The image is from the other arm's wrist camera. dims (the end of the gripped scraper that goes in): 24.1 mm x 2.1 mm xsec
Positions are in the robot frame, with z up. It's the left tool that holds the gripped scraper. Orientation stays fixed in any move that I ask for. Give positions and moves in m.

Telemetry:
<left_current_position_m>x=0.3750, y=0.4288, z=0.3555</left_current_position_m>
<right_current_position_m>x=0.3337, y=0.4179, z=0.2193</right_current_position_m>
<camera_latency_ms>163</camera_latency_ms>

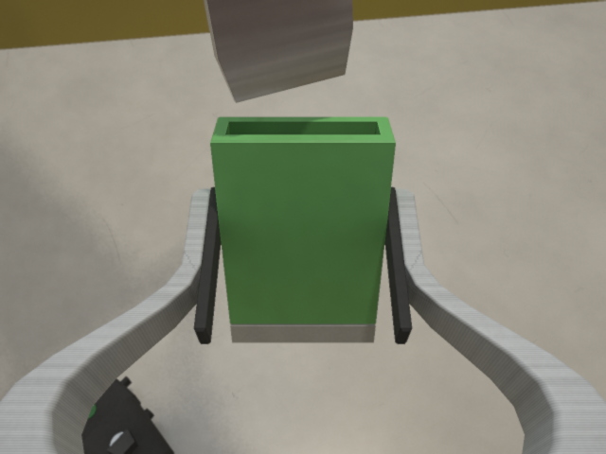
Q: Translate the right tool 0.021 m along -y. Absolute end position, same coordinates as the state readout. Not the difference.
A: x=0.3337, y=0.3969, z=0.2193
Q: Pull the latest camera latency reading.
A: 163 ms
